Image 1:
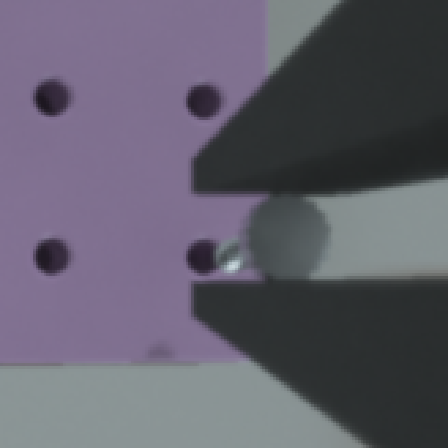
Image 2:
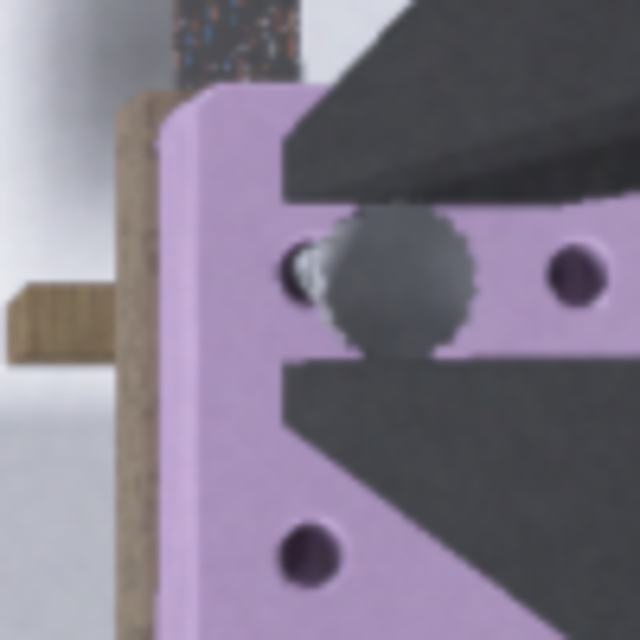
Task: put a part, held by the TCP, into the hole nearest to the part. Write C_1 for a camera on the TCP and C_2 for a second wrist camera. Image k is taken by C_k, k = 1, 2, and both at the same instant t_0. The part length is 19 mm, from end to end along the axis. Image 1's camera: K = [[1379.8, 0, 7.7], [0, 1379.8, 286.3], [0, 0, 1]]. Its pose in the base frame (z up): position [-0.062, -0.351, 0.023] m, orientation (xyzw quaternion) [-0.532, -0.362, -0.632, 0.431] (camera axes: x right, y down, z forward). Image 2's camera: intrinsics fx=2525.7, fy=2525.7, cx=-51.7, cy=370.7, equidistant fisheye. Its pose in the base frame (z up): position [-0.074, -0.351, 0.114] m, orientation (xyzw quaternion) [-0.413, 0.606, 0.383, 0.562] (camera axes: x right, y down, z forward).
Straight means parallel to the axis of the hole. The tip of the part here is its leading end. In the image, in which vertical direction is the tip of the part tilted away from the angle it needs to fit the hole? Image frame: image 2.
Up
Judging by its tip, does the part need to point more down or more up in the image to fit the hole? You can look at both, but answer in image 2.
down
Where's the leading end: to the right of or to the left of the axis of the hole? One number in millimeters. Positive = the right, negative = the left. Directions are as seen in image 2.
-1
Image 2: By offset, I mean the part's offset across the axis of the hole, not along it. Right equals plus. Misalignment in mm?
-1 mm
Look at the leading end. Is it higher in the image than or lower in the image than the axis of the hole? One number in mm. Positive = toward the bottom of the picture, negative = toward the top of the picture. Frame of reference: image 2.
0
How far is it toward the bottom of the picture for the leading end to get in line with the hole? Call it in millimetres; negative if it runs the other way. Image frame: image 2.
0
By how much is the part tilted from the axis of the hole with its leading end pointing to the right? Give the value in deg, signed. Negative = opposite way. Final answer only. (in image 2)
0
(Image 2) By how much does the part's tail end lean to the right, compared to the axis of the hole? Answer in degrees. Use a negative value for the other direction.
0
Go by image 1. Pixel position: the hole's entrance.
(204, 257)
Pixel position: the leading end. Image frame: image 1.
(230, 256)
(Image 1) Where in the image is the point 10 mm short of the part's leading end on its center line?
(259, 247)
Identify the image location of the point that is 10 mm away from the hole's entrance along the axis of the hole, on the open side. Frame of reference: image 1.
(231, 255)
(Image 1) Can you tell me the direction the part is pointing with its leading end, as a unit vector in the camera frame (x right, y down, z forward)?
[-0.16, 0.08, 0.98]
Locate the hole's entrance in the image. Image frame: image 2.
(312, 272)
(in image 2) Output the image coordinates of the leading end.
(325, 267)
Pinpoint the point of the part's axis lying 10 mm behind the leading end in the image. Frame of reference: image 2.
(362, 274)
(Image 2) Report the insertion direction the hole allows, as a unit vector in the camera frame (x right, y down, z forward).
[-0.08, 0.00, 1.00]
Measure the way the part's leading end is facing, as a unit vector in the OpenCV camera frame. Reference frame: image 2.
[-0.08, -0.08, 0.99]
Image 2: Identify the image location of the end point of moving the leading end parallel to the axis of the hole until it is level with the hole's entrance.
(301, 271)
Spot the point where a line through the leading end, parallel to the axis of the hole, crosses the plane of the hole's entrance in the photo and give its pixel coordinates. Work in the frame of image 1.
(211, 257)
